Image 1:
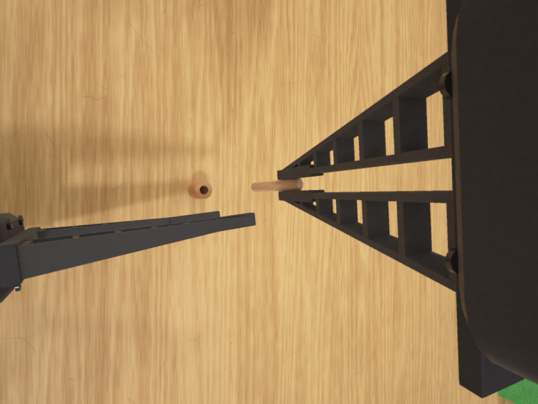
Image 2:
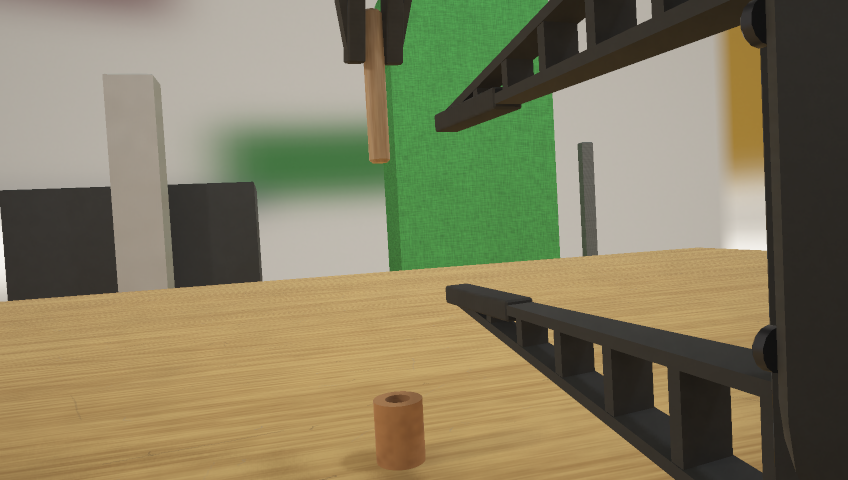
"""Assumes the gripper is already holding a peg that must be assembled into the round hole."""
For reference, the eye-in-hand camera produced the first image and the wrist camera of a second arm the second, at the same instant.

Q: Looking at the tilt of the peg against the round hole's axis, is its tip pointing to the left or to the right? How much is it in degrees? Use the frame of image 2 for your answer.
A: 0°

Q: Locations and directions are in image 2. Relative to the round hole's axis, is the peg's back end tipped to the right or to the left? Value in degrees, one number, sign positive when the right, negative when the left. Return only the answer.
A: 0

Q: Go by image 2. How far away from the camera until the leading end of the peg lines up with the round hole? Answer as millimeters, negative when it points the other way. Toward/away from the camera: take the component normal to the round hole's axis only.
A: -6

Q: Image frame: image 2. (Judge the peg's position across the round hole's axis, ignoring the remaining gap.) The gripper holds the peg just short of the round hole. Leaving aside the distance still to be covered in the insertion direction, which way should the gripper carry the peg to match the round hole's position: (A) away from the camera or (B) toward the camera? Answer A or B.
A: B

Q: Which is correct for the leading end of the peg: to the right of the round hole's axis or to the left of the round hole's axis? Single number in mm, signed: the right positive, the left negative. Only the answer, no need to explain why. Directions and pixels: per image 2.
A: -1

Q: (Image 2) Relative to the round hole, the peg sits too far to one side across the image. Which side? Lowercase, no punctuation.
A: left

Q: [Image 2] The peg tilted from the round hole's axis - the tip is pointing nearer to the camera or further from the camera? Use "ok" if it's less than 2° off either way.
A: ok
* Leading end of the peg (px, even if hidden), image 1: (254, 187)
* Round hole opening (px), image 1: (204, 190)
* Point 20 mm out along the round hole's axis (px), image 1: (214, 189)
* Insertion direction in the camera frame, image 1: [-0.56, -0.01, 0.83]
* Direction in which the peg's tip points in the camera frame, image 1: [-0.56, -0.01, 0.83]
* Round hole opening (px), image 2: (397, 398)
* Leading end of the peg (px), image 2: (379, 162)
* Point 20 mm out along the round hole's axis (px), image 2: (393, 329)
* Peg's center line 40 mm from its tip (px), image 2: (371, 24)
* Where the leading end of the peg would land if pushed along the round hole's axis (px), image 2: (393, 393)
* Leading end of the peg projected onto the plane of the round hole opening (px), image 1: (210, 190)

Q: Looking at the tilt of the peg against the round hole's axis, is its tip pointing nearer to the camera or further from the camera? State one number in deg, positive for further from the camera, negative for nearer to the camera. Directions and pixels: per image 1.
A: 0
